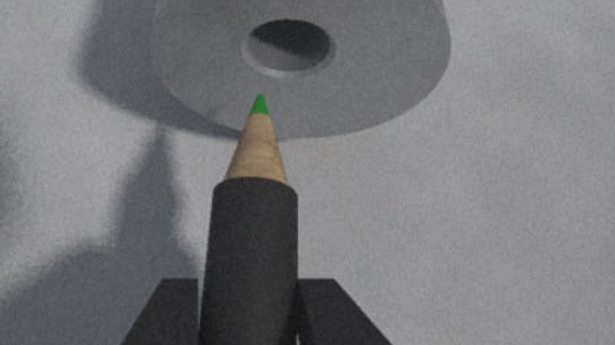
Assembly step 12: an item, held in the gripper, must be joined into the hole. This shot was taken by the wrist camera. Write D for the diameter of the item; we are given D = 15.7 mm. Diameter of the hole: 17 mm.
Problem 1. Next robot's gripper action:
Shift the item 5.2 mm to the right and 6.3 mm toward the viewer. Then slide it straight in.
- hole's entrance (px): (288, 50)
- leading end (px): (260, 96)
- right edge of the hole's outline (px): (330, 52)
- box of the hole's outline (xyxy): [246, 23, 330, 75]
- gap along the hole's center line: 7.3 mm
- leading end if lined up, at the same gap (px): (287, 79)
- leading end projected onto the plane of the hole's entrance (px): (262, 68)
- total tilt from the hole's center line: 0.0 degrees
